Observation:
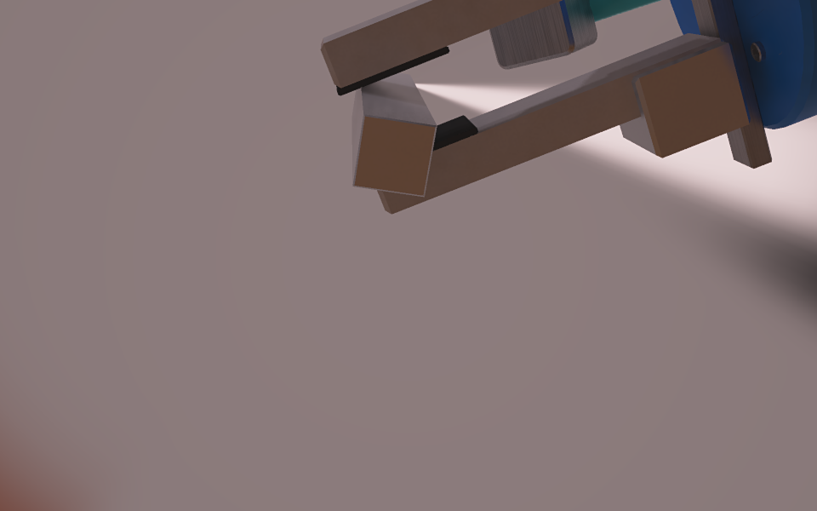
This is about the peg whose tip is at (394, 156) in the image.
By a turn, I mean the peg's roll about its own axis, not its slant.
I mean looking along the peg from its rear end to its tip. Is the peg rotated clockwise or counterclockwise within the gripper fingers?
counterclockwise
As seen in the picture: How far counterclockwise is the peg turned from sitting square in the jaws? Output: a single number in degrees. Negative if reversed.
-30
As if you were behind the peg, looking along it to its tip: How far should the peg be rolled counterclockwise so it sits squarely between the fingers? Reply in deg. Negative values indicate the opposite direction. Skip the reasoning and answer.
-30
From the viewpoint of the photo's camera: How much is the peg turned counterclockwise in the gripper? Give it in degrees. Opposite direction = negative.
-30
